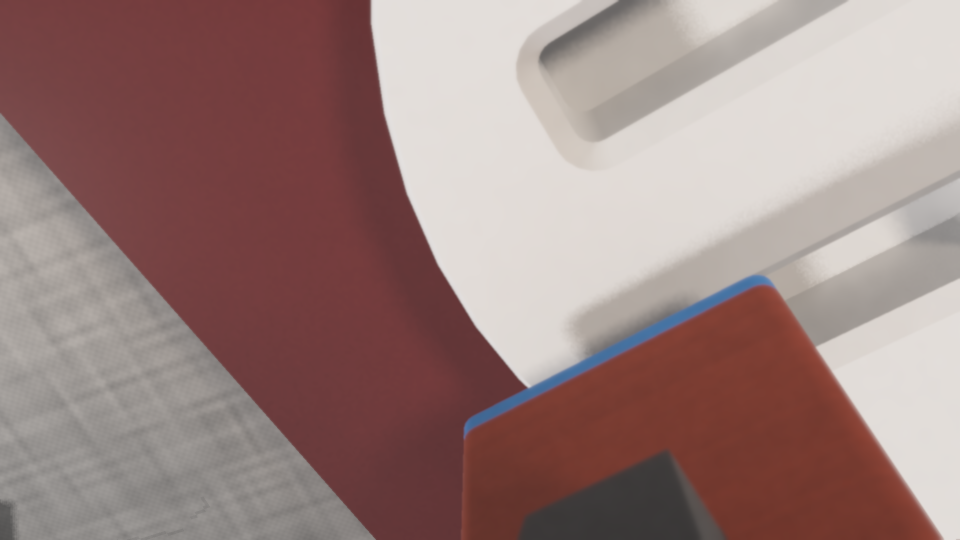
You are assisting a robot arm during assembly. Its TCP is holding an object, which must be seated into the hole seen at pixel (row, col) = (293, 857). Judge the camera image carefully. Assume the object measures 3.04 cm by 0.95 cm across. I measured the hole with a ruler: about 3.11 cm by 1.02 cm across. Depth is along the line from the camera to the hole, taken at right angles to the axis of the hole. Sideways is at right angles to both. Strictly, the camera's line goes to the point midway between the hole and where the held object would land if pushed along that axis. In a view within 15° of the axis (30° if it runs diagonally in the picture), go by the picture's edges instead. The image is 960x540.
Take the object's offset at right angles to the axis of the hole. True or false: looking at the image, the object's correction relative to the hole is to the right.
True
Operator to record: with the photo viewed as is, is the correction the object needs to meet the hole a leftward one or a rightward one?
Rightward
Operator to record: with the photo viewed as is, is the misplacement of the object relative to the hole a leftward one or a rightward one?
Leftward
